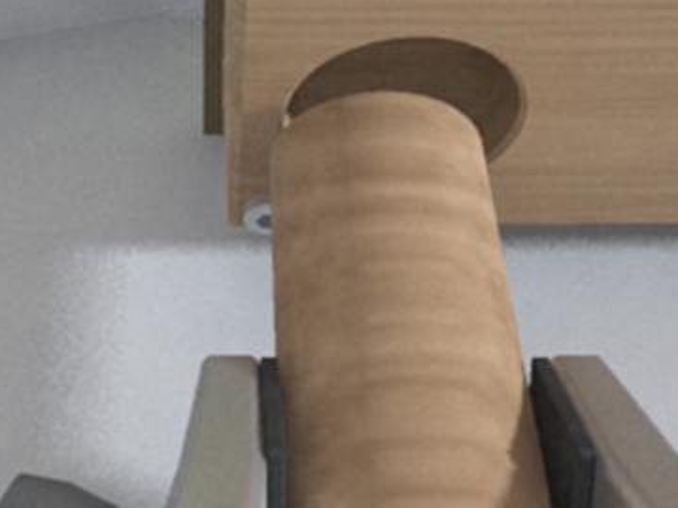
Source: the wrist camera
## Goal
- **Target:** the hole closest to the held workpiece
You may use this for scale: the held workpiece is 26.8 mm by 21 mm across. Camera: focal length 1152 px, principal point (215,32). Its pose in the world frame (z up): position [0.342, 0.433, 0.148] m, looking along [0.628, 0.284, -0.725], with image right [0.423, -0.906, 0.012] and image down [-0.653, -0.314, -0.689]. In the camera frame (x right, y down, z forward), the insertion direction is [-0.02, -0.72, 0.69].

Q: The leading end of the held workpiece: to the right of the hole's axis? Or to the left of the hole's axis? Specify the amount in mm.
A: left, 4.1 mm

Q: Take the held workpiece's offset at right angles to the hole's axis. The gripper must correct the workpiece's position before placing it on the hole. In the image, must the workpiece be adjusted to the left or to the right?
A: To the right

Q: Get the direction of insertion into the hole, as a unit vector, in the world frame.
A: [0.90, 0.44, 0.00]

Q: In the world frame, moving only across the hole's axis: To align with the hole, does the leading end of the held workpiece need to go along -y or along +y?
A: -y

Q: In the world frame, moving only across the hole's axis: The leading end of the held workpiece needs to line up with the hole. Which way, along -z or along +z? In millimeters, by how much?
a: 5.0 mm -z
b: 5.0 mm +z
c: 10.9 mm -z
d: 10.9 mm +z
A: b

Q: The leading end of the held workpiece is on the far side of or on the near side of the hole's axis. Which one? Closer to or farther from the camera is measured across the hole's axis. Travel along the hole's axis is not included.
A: far side

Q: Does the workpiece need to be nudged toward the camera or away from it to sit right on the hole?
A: Toward it

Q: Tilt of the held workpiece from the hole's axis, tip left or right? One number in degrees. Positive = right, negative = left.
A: 2

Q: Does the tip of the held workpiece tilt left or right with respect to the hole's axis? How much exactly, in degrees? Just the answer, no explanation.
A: right, 2°

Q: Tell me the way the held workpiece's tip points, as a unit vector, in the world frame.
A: [0.91, 0.42, 0.00]

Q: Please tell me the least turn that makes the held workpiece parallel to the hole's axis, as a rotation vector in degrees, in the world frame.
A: [0, 0, 2]
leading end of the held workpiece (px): (374,160)
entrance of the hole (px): (402,121)
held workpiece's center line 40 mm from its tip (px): (409,473)
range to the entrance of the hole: 14.6 cm
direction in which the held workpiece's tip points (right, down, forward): [0.01, -0.73, 0.69]
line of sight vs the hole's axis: 52°
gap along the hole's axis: 2.2 mm
